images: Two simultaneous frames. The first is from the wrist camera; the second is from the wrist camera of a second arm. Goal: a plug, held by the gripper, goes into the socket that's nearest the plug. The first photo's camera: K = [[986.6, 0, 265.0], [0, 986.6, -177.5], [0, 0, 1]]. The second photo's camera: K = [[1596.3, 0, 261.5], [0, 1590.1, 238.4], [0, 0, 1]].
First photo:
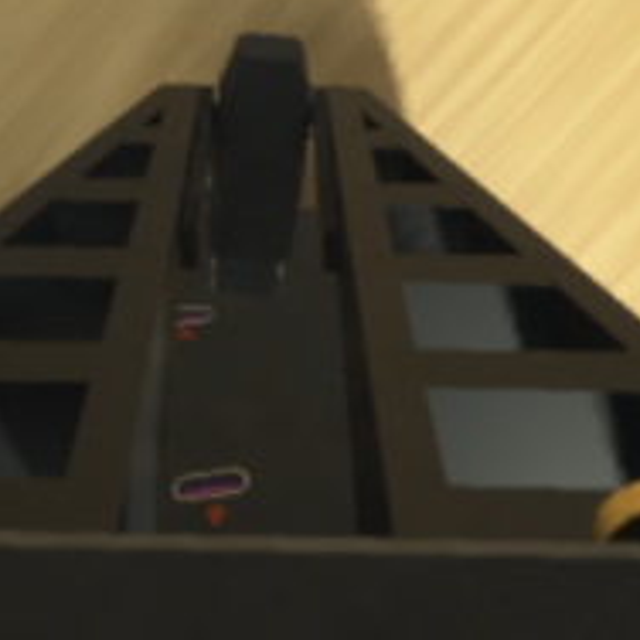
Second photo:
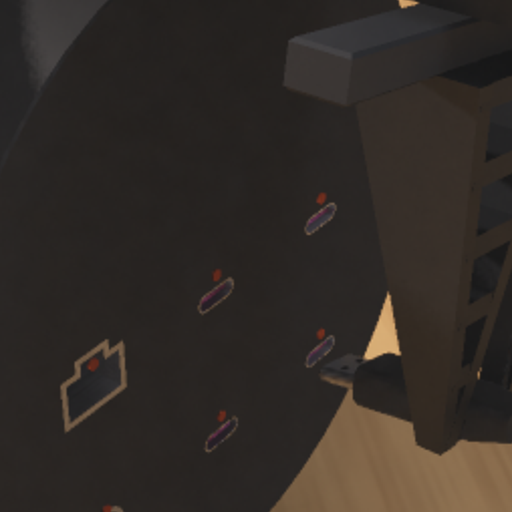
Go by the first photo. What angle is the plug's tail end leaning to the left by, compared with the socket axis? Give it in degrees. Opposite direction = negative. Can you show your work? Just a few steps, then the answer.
Tip at (245, 287)
30 mm back along its center line: (266, 71)
If it were straight, that would be at (248, 50)
The difference has a component of 17.9 px to the right
At about 9.22 px/mm, that's 17.9 / 9.22 = 1.9 mm
Its tail end leans asin(1.9 / 30) = 4° that way, so its tip points to the left
=> -4
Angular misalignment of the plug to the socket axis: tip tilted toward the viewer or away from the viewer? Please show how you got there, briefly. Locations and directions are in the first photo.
If it were straight, the plug would be seen about 52° from end-on
It's seen about 44° from end-on
Its tail end leans 52 - 44 = 8° toward the viewer, so its tip points away from the viewer
=> Away
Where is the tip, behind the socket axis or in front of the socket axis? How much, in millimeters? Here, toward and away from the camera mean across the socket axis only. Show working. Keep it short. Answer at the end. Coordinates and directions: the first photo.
The first photo: tip at (245, 287), socket at (210, 484)
The second photo: tip at (335, 366), socket at (216, 295)
Let g be the gap along the axis, d the offset away from the first photo's camera, and s the offset to the right in the first photo
s ≈ 3.9 mm
In the first photo it looks 19.1 mm out along the axis: 0.69 g + 0.73 d - 0.01 s = 19.1
In the second photo it looks 3.1 mm across the axis (down is positive): 0.85 d + 0.52 s = 3.1
Solving: g = 26.4 mm, d = 1.3 mm
=> 1.3 mm behind
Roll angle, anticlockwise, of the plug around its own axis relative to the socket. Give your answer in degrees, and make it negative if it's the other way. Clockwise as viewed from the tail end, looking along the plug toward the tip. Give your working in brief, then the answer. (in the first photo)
Across its tip, its midline runs from (210, 284) to (279, 290)
Matched to the socket, that would run from (210, 290) to (279, 284)
So it's rolled about 12° clockwise
=> -12
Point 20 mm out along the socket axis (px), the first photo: (211, 343)
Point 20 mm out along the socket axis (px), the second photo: (315, 337)
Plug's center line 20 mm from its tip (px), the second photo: (443, 400)
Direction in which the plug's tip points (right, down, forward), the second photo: [-0.76, -0.20, 0.61]
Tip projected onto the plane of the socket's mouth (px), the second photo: (200, 309)
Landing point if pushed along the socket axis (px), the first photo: (242, 475)
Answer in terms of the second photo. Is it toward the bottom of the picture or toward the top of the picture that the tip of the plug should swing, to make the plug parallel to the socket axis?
Up
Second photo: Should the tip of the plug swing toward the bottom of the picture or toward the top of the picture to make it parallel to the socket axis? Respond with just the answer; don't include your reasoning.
Up
